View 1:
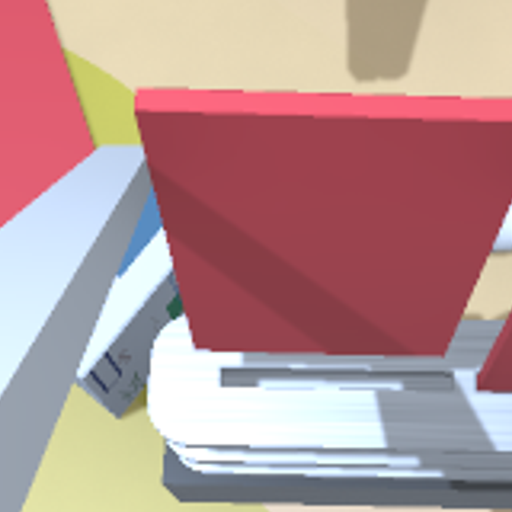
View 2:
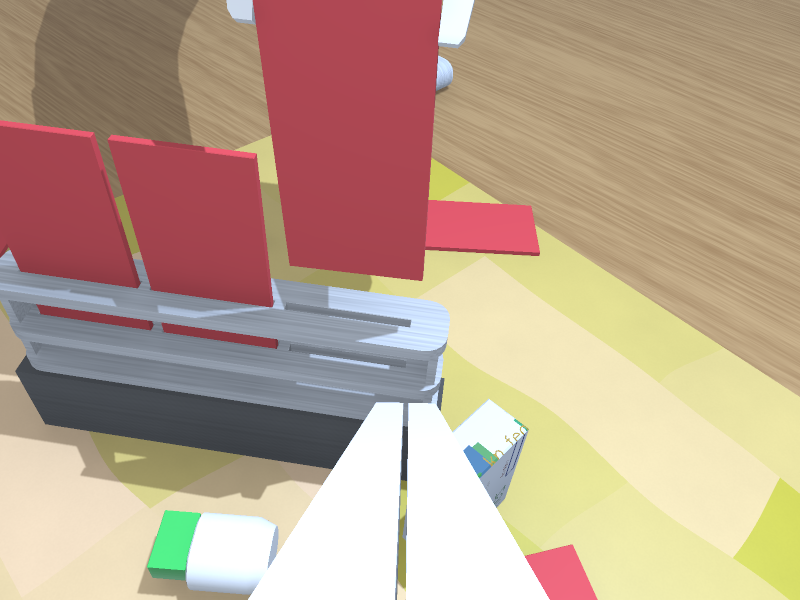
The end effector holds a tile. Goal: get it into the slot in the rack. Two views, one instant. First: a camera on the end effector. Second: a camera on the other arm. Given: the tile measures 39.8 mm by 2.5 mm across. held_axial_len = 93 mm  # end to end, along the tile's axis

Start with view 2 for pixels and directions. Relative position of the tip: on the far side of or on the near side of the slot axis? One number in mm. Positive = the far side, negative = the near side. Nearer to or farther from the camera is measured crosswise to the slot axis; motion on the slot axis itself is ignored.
-1.6
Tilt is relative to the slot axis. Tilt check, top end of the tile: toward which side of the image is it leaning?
Left
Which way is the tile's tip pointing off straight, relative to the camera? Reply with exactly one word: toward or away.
away
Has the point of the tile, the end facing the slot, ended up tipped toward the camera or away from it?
Away from it
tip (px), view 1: (319, 346)
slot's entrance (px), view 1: (336, 378)
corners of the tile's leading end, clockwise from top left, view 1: (195, 335), (443, 342), (443, 357), (194, 351)
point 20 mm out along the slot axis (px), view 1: (336, 354)
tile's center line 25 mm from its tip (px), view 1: (323, 302)
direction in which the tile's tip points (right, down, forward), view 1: [-0.02, 0.51, 0.86]
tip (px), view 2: (356, 270)
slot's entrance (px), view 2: (347, 314)
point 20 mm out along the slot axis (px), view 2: (347, 268)
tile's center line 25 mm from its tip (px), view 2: (353, 205)
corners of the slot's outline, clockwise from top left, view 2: (286, 302), (410, 319), (409, 326), (284, 308)
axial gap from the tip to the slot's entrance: 20.6 mm
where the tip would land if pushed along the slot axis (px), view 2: (355, 318)
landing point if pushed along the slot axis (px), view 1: (320, 372)
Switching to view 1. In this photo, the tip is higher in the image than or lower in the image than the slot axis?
higher
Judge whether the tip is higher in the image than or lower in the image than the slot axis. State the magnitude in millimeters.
1.1 mm higher
